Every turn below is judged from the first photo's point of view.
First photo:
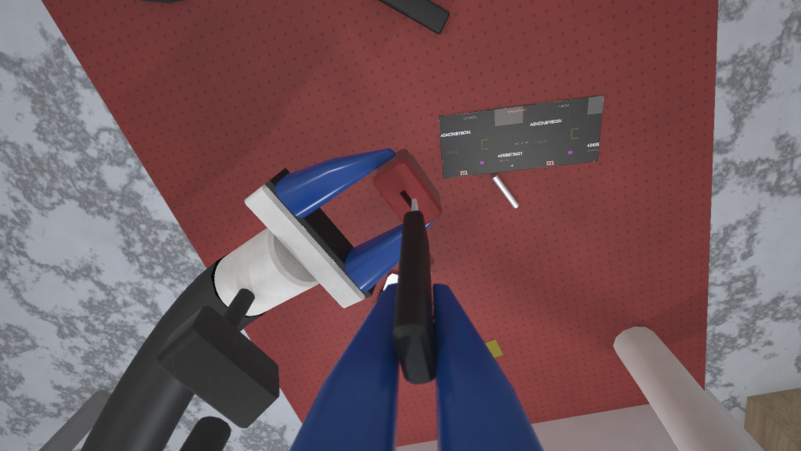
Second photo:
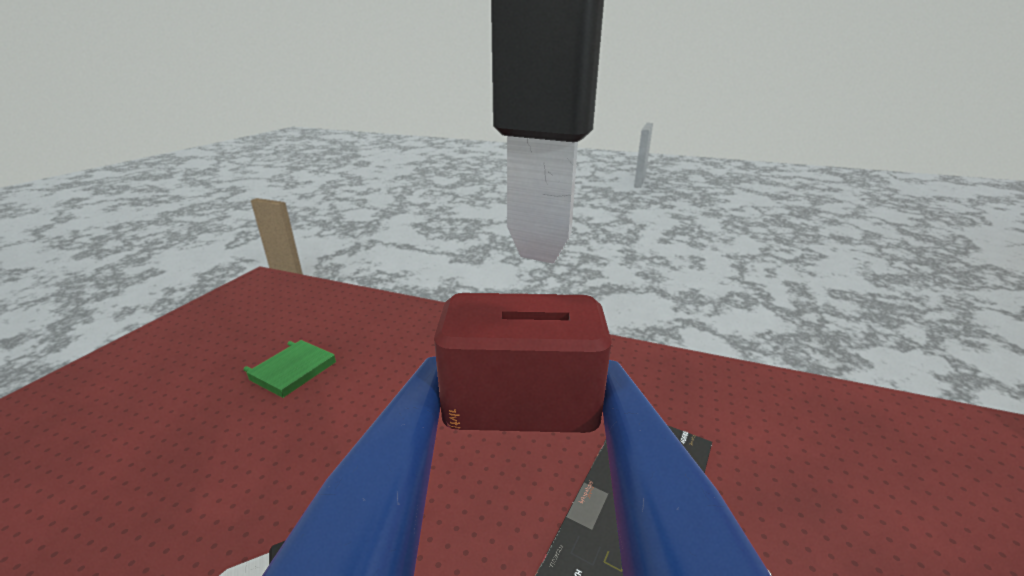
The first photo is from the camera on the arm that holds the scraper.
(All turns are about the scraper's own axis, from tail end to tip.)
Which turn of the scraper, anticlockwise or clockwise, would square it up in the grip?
clockwise
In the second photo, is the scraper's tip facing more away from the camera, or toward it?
away
